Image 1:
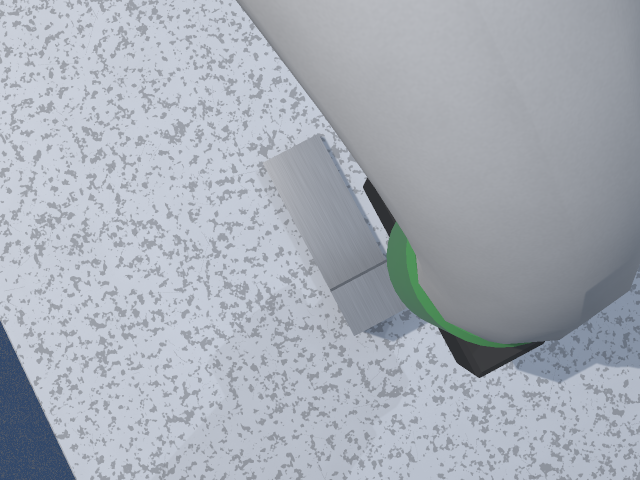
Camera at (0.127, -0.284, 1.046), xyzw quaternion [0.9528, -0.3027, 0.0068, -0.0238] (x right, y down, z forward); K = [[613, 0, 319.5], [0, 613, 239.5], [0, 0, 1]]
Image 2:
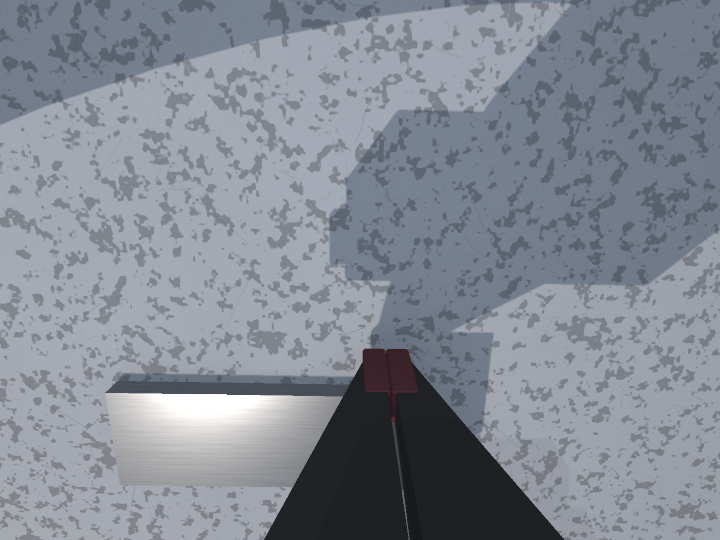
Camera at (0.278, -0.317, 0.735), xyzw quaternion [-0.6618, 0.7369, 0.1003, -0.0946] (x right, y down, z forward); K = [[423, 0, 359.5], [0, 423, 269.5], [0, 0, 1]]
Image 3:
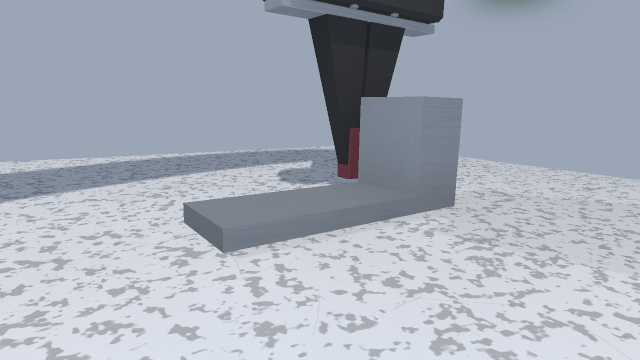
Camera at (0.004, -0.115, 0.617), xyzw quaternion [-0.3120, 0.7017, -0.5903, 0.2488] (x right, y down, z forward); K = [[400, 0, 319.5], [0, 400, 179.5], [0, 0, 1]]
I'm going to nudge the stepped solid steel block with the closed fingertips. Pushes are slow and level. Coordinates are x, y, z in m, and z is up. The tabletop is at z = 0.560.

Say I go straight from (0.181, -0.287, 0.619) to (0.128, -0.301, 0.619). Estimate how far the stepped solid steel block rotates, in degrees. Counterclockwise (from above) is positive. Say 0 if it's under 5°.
0
